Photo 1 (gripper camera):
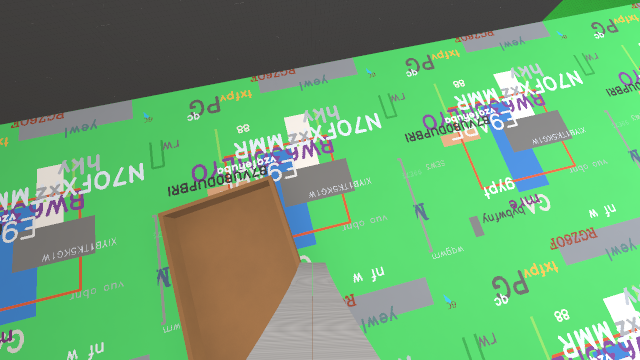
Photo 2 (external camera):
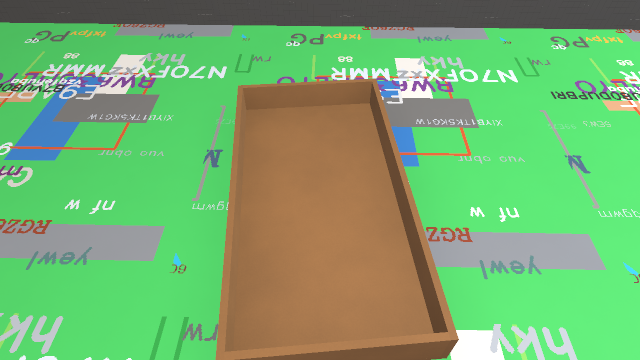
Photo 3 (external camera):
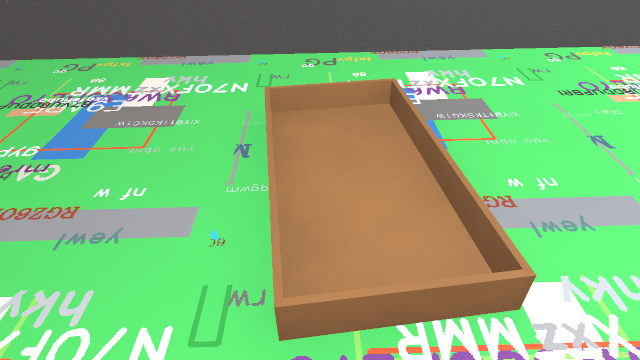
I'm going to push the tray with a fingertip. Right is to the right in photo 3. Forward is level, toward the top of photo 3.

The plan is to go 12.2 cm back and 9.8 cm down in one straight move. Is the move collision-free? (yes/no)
yes
